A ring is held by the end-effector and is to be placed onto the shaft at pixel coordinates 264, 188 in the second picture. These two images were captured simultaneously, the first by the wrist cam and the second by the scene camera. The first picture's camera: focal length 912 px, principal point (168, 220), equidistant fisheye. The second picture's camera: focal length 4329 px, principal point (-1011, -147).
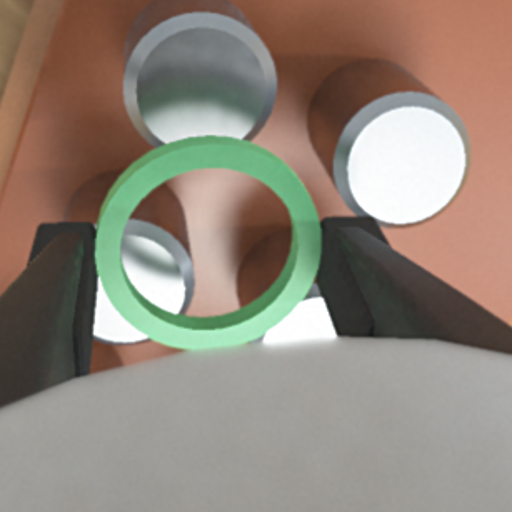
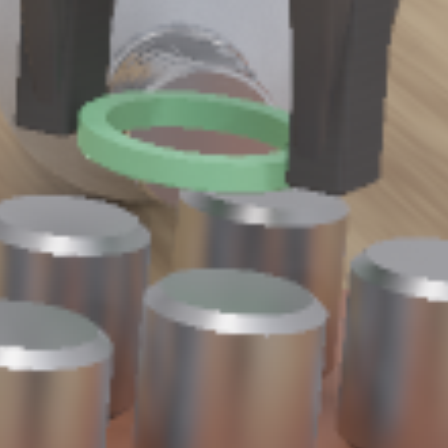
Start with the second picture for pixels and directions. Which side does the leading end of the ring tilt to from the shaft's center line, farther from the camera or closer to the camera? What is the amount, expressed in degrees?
1° farther

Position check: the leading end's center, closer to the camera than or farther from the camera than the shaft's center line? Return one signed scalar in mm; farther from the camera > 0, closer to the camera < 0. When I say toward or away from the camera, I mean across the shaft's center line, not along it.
-18.8

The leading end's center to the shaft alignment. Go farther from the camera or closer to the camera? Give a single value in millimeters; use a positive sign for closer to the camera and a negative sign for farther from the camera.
-18.8

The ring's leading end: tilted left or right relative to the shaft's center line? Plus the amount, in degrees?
1° left
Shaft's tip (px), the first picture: (201, 91)
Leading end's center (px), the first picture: (206, 240)
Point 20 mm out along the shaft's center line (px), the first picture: (212, 129)
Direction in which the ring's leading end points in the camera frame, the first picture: [-0.07, -0.40, 0.92]
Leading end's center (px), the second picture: (198, 155)
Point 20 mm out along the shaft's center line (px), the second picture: (276, 57)
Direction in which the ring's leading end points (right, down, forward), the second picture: [-0.03, 0.97, 0.25]
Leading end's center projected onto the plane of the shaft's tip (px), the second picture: (193, 218)
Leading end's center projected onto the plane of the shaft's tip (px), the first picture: (202, 216)

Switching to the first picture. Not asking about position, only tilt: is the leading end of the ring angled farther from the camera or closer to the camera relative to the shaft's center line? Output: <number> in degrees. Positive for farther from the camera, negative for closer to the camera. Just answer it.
-1
